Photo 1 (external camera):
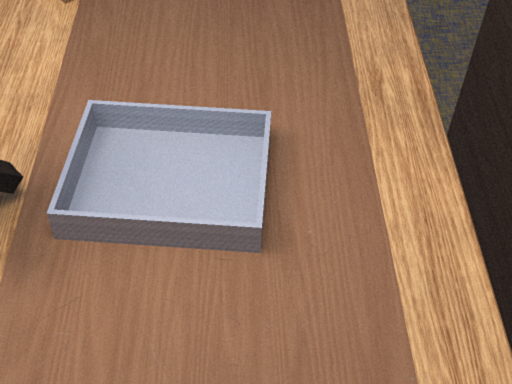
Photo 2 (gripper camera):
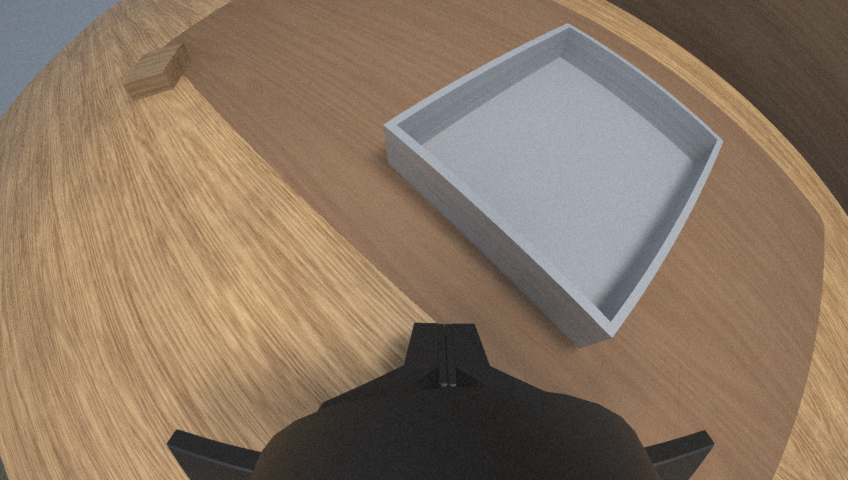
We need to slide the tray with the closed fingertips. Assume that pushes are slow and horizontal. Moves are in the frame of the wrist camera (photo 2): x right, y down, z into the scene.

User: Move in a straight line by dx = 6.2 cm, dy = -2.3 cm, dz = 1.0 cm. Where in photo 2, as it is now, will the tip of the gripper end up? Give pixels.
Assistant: (596, 270)

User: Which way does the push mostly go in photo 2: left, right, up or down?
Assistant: right

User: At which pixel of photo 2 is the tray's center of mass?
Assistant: (579, 151)

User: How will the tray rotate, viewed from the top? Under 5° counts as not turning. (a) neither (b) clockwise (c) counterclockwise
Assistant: c
